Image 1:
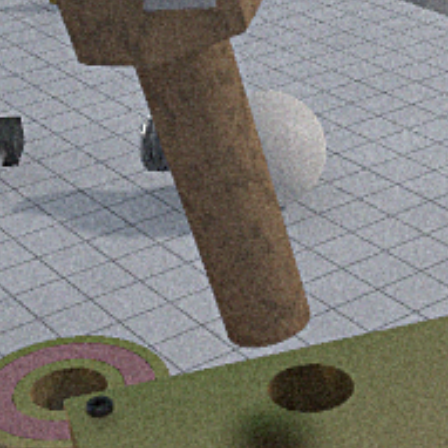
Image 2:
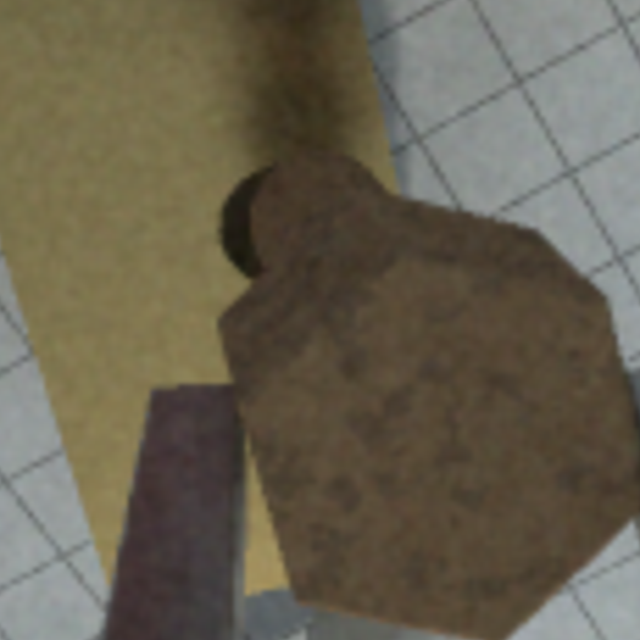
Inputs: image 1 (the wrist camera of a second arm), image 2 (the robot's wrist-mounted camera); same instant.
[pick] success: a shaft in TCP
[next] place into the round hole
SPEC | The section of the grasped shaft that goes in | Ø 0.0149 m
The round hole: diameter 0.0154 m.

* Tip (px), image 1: (269, 323)
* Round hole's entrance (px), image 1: (310, 387)
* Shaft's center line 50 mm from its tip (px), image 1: (178, 43)
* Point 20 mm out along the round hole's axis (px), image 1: (305, 288)
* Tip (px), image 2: (320, 220)
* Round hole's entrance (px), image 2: (286, 226)
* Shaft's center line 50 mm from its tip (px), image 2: (394, 353)
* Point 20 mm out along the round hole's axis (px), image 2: (299, 307)
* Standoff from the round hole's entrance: 12 mm
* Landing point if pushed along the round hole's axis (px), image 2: (311, 174)
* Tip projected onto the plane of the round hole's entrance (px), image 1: (273, 382)
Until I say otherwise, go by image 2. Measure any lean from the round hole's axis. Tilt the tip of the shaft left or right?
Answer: Right
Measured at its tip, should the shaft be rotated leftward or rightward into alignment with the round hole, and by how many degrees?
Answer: Rightward, 3.9°
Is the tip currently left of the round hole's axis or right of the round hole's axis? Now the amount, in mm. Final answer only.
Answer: Right, 4 mm
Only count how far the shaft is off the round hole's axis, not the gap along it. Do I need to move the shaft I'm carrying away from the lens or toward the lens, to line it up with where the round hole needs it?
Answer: I need to move it away from the lens.
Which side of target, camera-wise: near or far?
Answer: Near.
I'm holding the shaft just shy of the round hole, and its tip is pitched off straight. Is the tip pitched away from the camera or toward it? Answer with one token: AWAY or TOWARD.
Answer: AWAY
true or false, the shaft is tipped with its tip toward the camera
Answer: false
